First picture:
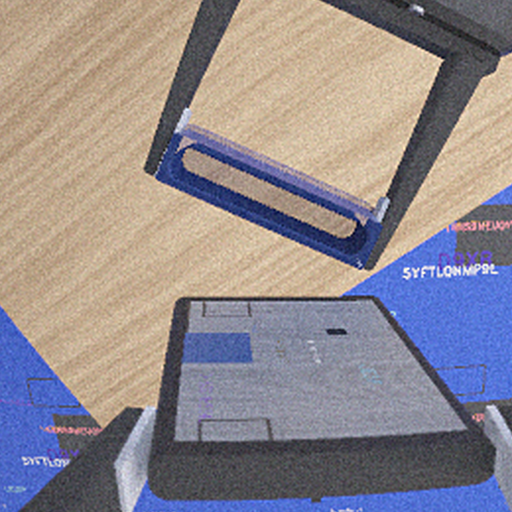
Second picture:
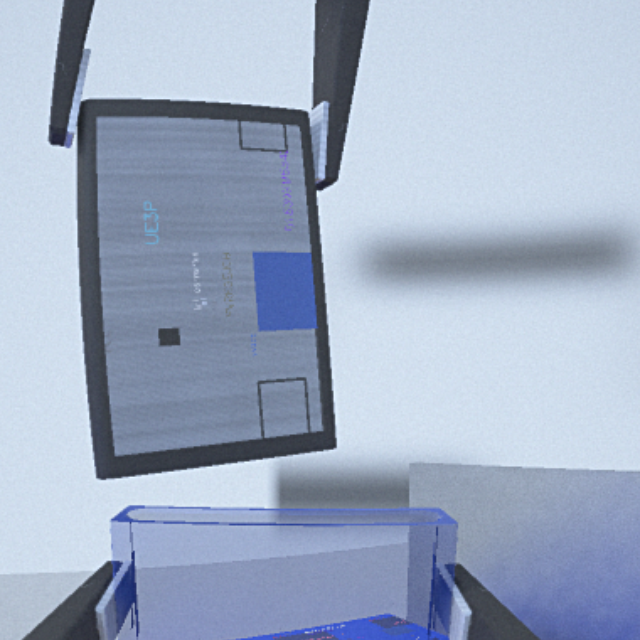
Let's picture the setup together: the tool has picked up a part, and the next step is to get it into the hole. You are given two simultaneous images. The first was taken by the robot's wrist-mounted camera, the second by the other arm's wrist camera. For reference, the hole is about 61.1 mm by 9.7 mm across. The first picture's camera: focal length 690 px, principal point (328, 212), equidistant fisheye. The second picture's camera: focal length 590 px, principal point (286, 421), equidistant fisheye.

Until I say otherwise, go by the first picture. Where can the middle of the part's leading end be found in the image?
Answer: (279, 311)
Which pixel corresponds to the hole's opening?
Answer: (269, 202)
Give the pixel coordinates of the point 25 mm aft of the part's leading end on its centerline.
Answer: (288, 342)
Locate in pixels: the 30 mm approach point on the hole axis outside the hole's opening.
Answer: (268, 220)
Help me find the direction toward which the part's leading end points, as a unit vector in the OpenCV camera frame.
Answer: [-0.16, -0.18, 0.97]
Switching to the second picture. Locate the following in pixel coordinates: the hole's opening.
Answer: (284, 516)
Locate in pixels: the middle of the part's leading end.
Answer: (221, 461)
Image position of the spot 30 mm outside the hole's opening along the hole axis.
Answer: (285, 362)
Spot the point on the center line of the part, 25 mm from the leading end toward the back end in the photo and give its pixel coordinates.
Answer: (212, 357)
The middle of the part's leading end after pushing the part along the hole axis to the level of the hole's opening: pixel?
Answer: (222, 490)
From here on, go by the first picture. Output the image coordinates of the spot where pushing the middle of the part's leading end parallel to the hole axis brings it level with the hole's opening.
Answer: (279, 304)
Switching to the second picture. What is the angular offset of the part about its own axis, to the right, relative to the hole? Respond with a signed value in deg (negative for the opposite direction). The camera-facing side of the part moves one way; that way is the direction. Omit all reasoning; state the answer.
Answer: 23
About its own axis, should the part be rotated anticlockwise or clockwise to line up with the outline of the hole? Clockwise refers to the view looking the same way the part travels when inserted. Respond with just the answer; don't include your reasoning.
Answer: Clockwise
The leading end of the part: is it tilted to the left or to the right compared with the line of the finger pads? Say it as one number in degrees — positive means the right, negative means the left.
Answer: 8
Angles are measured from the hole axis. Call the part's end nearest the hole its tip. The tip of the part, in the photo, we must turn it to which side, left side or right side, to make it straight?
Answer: left
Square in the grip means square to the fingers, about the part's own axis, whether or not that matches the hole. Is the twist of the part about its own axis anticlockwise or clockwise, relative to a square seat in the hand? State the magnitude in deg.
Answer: 2° clockwise
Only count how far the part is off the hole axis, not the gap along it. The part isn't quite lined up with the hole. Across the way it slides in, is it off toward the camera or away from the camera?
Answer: away
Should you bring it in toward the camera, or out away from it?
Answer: In toward the camera
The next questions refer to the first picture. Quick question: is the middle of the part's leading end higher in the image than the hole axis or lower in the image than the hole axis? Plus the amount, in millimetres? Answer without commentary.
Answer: 30 mm lower
